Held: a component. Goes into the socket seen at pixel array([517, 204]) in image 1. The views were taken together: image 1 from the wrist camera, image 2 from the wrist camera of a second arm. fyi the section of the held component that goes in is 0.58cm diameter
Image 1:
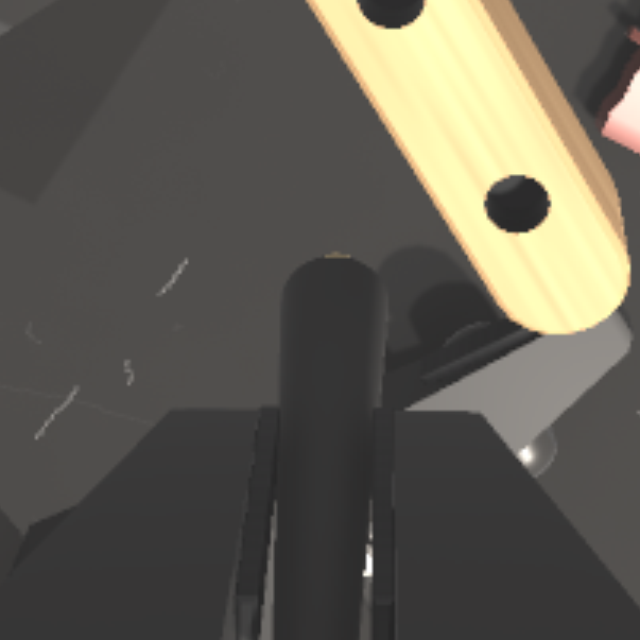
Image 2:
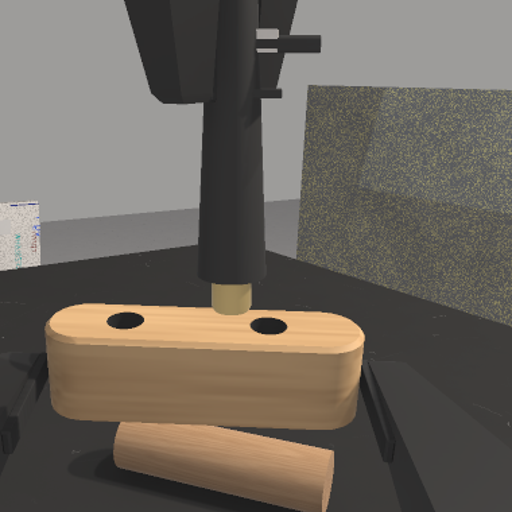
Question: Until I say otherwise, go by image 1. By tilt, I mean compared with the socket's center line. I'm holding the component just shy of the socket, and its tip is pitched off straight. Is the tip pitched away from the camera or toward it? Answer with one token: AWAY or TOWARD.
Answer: AWAY
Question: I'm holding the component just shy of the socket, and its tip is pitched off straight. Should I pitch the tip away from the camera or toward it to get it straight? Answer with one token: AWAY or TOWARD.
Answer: TOWARD
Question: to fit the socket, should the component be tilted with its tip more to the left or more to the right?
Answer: right
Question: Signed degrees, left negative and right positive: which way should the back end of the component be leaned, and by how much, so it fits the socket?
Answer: -3°
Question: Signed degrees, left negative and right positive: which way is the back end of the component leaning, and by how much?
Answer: +3°
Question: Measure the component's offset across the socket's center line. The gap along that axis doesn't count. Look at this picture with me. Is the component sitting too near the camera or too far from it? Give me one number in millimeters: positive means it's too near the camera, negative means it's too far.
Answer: -4 mm
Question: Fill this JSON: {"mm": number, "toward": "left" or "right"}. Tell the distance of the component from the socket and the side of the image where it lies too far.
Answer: {"mm": 17, "toward": "left"}
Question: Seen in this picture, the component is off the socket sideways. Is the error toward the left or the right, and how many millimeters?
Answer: Toward the left, 17 mm
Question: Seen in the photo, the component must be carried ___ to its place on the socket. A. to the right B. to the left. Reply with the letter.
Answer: A
